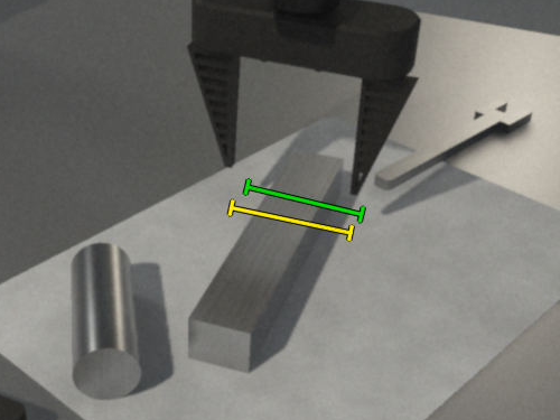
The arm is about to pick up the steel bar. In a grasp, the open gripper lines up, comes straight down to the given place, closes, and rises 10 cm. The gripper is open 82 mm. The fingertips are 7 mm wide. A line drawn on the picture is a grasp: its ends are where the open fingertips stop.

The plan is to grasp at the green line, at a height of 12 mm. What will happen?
It swings in the fingers, since they grip too far from its center of mass.
